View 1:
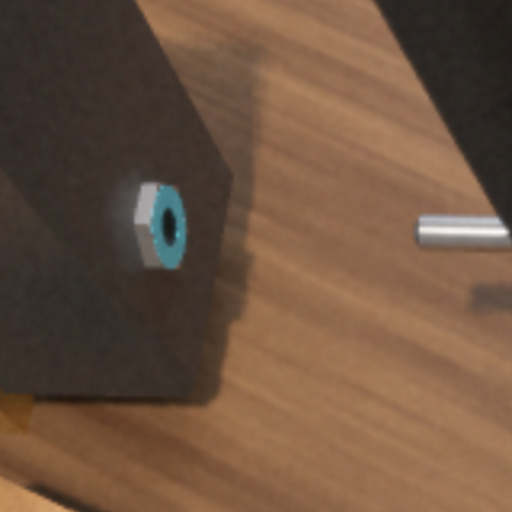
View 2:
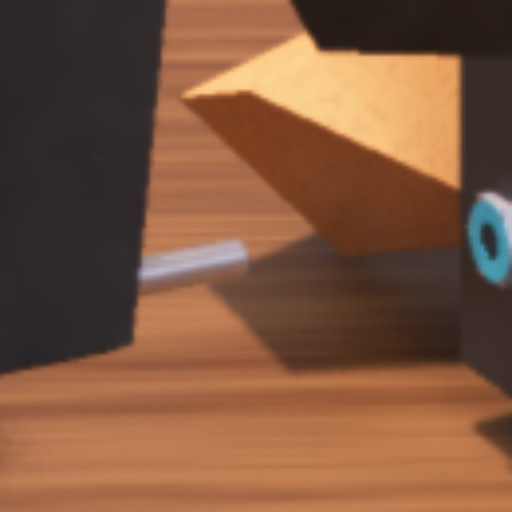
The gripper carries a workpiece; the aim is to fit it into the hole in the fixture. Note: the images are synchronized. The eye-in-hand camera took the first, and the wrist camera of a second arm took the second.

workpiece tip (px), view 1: (416, 232)
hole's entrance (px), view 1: (169, 226)
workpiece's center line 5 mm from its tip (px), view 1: (462, 233)
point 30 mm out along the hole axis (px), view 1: (435, 232)
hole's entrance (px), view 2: (489, 241)
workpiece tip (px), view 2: (245, 256)
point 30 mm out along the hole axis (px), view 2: (241, 289)
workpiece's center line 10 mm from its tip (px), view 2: (157, 274)
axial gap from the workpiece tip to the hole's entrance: 28.6 mm
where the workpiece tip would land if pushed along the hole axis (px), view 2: (481, 211)
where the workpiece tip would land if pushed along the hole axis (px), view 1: (156, 227)
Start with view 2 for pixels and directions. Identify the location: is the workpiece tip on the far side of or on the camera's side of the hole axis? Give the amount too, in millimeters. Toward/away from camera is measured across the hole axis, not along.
far side, 0.6 mm
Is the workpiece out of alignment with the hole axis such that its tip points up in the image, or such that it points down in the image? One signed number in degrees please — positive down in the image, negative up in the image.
-1
